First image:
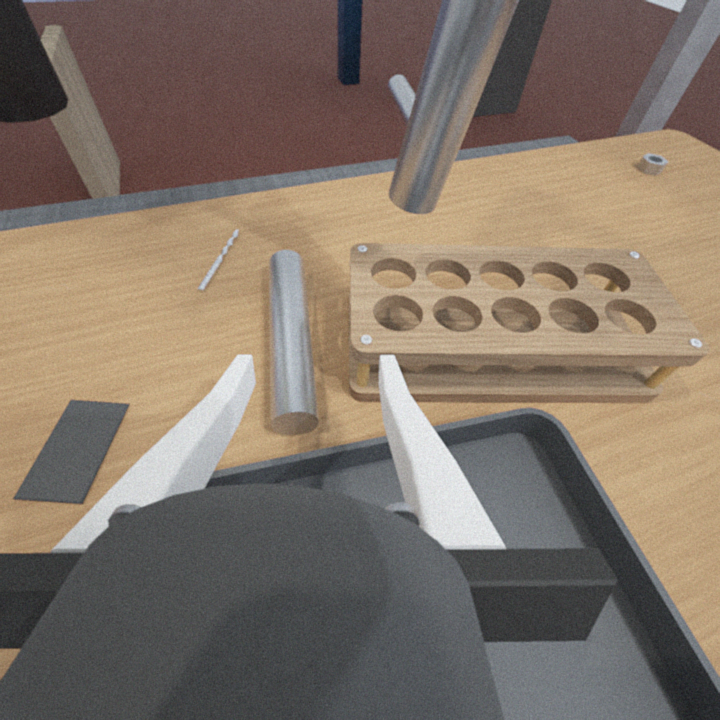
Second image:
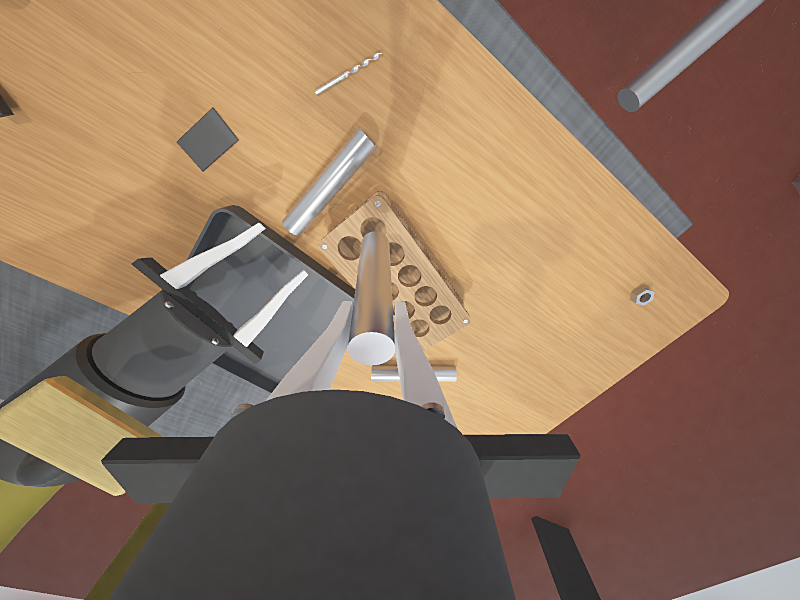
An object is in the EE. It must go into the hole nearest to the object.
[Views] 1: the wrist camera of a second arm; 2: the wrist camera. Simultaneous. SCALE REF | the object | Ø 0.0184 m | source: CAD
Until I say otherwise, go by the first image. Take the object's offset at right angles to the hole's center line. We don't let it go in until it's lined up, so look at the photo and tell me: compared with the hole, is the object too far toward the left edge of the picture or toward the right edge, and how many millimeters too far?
Toward the right edge, 3 mm
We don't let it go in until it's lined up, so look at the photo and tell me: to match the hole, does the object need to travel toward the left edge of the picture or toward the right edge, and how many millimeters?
Toward the left edge, 3 mm
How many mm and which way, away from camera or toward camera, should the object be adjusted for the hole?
3 mm toward the camera.
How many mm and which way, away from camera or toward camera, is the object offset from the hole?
3 mm away from the camera.
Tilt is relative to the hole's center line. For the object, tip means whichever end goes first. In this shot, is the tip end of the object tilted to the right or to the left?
It's tilted to the left.
